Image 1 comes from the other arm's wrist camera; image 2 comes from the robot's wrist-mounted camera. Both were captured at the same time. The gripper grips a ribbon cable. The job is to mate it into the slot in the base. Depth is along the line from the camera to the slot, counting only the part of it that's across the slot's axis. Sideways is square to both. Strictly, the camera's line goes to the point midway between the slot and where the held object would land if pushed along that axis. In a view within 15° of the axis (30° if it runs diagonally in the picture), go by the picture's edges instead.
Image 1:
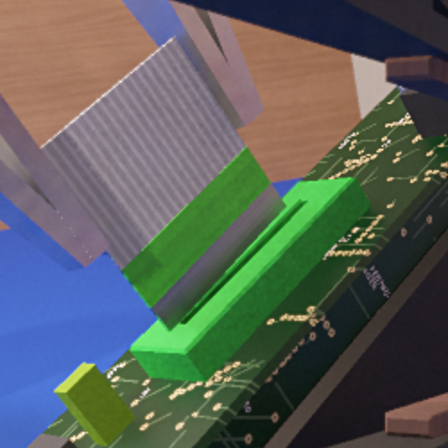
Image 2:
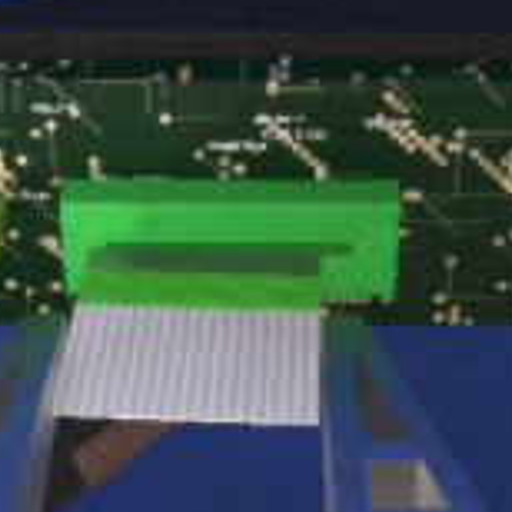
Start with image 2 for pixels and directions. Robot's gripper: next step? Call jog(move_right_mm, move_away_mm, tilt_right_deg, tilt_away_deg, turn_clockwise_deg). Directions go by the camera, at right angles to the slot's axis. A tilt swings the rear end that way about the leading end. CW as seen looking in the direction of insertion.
jog(2.6, 0.2, 2, 0, 0)
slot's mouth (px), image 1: (246, 257)
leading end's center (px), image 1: (230, 265)
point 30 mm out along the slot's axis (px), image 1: (117, 56)
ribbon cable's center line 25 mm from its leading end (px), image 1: (114, 104)
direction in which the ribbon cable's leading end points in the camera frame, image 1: [0.43, 0.76, 0.48]
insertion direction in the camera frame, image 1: [0.41, 0.79, 0.46]
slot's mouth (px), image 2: (229, 252)
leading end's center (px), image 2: (205, 253)
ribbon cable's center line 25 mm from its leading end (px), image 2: (185, 407)
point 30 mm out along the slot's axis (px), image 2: (223, 442)
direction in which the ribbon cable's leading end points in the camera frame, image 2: [0.04, -0.47, 0.88]
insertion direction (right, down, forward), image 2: [0.00, -0.47, 0.88]
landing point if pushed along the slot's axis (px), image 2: (205, 249)
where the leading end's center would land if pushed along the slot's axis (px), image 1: (232, 269)
